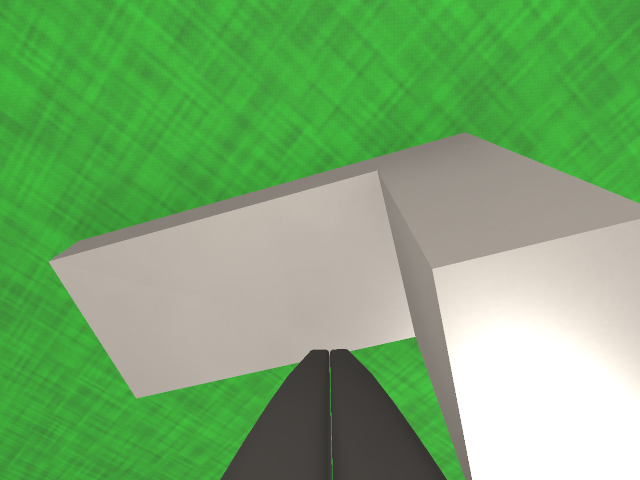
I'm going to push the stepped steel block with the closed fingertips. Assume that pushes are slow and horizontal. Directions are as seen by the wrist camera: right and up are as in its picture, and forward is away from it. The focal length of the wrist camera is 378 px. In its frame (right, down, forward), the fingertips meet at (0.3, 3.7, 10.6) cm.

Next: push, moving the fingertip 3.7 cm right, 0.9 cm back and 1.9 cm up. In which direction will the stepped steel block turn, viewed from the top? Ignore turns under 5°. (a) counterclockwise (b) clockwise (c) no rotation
a

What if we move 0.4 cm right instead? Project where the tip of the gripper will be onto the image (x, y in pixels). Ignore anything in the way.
(342, 369)

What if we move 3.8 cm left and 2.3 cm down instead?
(195, 453)

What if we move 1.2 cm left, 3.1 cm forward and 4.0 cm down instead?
(295, 449)
